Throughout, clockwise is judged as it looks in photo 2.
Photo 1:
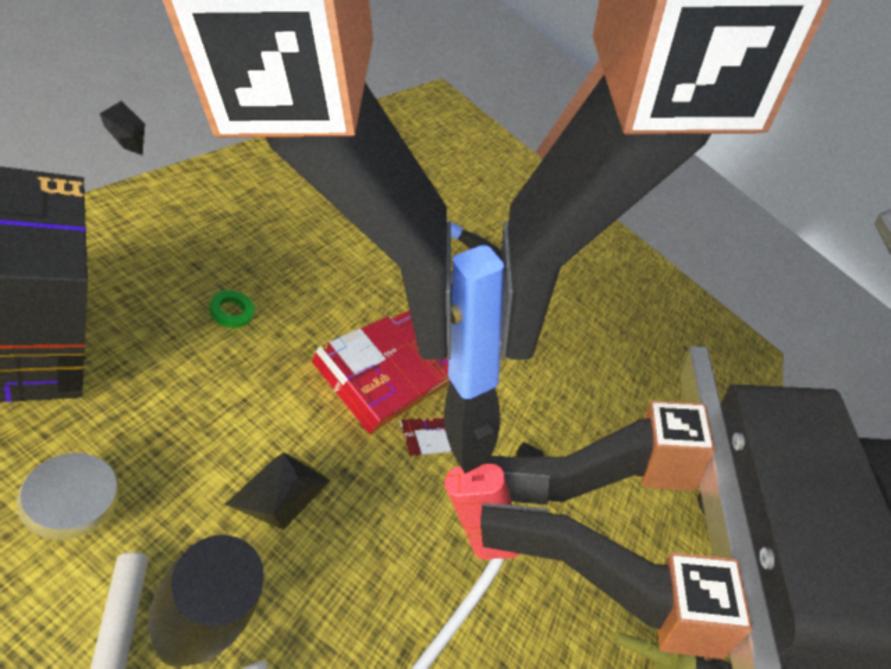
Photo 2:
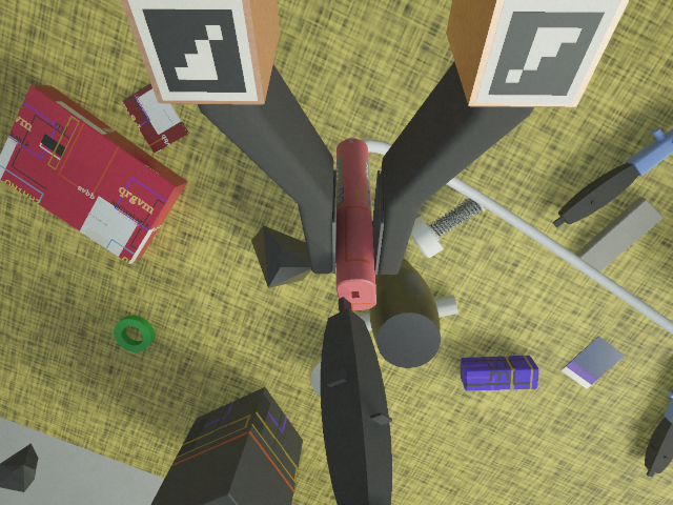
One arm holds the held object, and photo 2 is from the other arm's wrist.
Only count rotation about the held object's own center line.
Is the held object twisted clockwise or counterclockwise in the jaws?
counterclockwise

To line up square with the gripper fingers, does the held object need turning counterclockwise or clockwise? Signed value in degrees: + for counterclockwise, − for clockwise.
-28

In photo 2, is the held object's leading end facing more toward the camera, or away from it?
away
